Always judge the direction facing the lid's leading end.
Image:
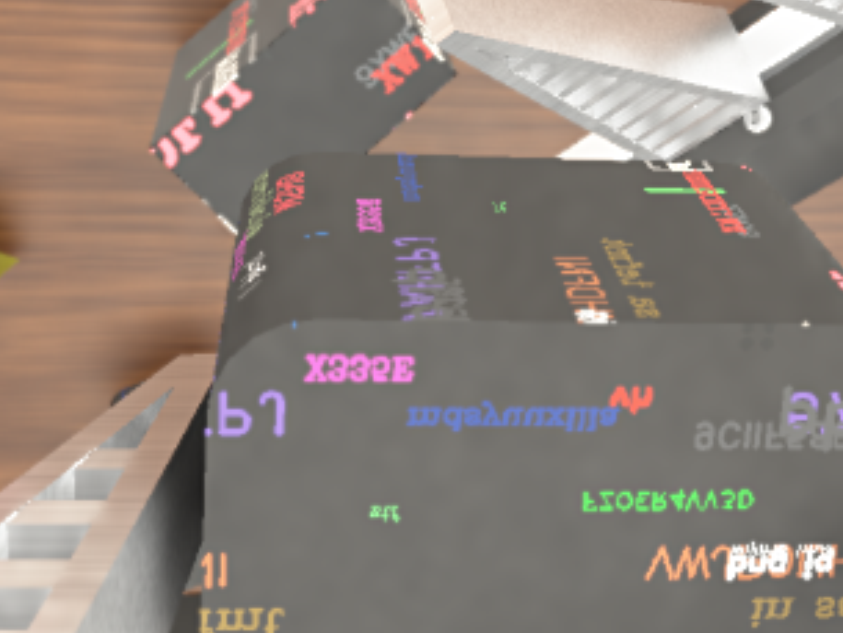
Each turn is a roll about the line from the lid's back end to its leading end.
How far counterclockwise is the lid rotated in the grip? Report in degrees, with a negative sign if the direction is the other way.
4
